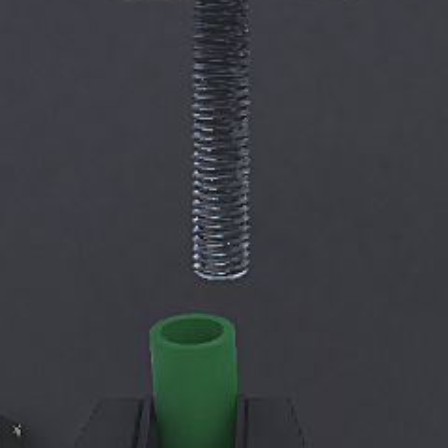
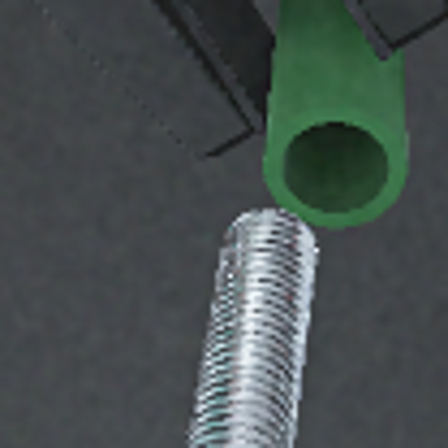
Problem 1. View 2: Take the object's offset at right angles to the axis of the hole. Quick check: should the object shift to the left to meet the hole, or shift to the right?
It should shift to the right.
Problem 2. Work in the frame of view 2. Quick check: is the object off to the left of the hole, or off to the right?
It's off to the left.
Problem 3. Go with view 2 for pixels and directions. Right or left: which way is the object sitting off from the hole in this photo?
left
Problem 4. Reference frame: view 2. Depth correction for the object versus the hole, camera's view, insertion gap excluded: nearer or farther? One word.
nearer
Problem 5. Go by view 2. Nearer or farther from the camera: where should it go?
nearer
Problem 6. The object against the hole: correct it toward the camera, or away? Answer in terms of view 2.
toward the camera
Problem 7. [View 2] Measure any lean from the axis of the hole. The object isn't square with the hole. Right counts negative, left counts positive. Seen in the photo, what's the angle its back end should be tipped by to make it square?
-2°
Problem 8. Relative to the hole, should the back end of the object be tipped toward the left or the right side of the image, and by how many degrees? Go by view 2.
Toward the right side, 2 degrees
